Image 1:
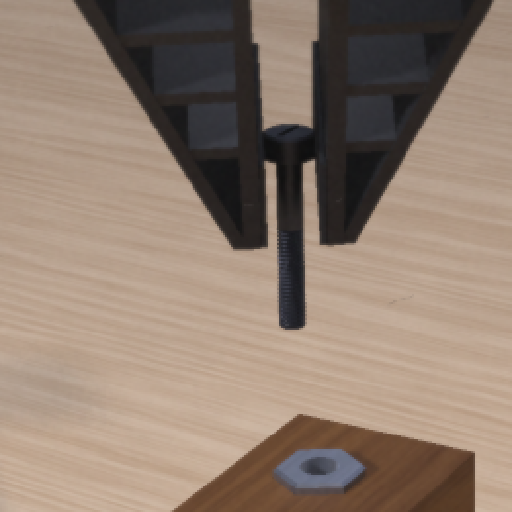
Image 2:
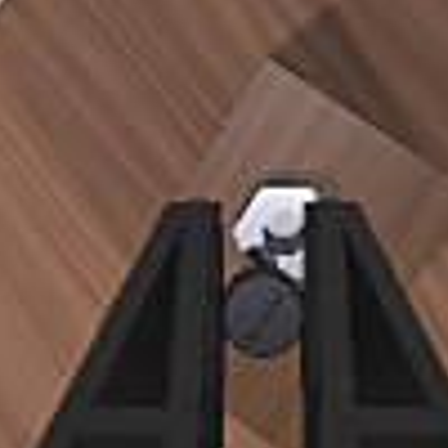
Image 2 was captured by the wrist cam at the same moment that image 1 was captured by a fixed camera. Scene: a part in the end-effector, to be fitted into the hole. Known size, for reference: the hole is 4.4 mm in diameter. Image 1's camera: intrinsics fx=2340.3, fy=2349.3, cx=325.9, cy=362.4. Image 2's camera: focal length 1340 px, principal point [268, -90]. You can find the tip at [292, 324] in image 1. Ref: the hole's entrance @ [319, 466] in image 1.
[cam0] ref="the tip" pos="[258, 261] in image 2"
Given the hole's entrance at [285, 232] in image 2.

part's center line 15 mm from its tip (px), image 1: [289, 196]
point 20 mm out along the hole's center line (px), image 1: [313, 303]
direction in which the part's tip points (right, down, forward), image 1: [0.01, 0.91, 0.41]
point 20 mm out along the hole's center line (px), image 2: [287, 266]
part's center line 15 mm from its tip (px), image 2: [261, 294]
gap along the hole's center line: 18 mm
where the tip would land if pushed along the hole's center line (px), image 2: [260, 232]
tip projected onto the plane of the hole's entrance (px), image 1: [298, 467]

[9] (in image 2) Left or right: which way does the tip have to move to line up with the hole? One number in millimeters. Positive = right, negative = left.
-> +2

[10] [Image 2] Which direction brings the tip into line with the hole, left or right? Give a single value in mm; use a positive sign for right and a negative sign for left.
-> +2
